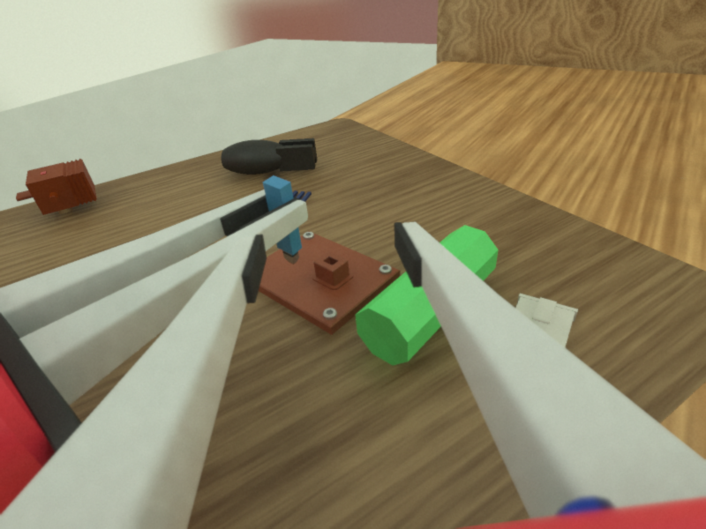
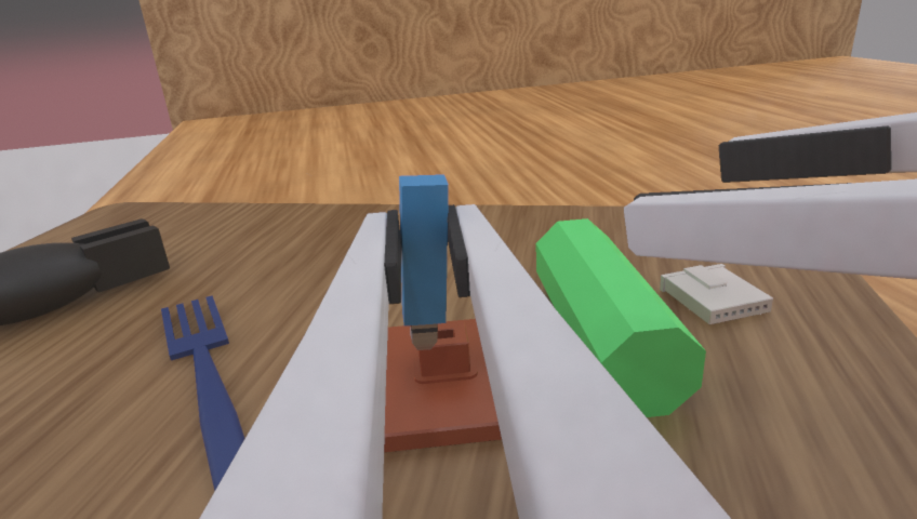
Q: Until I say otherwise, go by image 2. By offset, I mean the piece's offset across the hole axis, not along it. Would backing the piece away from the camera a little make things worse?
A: No

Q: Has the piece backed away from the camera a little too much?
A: No

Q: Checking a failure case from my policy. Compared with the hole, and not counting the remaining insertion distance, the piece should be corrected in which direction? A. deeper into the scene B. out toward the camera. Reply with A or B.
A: A

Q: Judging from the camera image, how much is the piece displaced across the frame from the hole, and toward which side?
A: 5 mm toward the left

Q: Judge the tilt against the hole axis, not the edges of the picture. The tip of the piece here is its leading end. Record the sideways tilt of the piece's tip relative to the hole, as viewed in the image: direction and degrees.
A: Left, 4.6°

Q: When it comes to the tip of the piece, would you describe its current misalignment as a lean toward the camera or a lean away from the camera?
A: Away

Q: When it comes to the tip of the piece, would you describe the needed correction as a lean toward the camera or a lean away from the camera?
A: Toward
